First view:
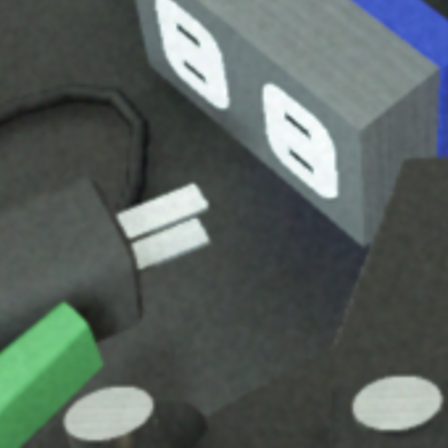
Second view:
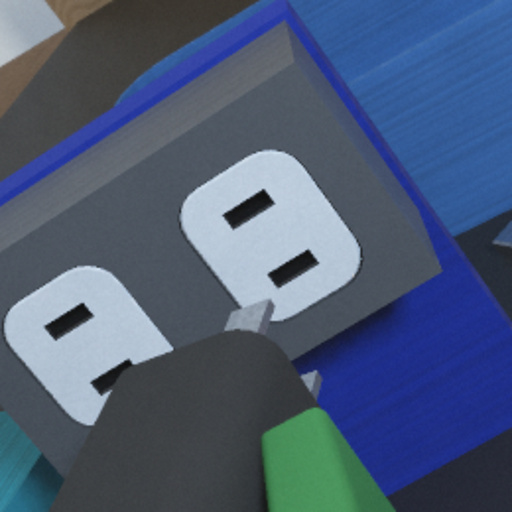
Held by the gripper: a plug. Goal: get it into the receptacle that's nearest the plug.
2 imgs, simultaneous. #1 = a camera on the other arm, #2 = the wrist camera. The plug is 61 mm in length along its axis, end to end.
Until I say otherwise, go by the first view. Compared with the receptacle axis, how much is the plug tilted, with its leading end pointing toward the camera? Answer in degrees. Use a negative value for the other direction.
5
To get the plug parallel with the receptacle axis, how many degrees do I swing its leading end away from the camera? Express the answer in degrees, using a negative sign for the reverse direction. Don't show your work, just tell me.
5
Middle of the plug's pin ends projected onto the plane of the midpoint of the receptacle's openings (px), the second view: (268, 255)
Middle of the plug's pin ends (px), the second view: (277, 343)
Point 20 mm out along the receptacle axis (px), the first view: (228, 197)
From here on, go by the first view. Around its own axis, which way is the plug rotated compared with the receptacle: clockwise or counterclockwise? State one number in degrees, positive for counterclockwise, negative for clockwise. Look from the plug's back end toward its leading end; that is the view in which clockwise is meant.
-3
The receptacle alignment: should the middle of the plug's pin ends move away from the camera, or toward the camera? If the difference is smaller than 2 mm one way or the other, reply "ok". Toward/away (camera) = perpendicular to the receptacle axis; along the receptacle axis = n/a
Toward
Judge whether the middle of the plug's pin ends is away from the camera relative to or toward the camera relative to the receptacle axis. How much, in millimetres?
Away, 2.8 mm
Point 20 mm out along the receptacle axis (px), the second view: (278, 304)
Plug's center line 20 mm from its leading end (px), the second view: (243, 444)
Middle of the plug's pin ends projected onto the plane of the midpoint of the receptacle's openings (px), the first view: (293, 144)
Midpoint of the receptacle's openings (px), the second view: (271, 239)
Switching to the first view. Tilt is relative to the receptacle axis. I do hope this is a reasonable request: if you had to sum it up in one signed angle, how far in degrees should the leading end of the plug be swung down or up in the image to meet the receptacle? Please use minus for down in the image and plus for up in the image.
+15°
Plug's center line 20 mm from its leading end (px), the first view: (113, 250)
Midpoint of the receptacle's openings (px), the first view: (299, 143)
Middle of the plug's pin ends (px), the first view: (203, 213)
